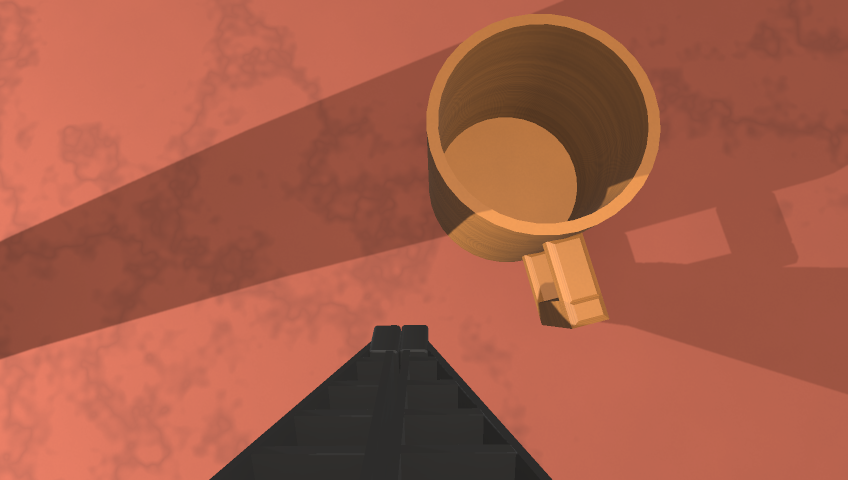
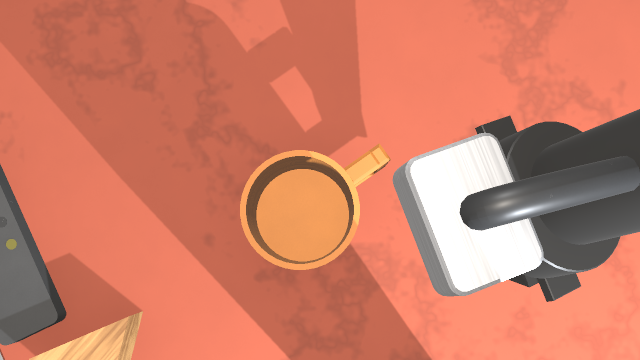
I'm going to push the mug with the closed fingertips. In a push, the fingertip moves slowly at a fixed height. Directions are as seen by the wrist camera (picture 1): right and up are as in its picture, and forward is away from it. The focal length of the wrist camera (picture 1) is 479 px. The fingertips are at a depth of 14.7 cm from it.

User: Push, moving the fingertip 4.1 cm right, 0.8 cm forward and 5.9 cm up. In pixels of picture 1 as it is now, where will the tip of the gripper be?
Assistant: [529, 166]

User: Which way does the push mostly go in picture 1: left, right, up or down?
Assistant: up

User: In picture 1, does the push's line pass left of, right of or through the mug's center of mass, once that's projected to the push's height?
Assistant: Through it

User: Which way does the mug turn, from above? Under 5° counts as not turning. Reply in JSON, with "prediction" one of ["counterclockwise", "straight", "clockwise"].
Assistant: {"prediction": "straight"}

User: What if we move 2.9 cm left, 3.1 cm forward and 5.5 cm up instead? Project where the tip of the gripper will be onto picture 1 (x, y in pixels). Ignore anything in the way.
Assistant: [328, 185]

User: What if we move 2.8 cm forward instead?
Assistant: [405, 335]
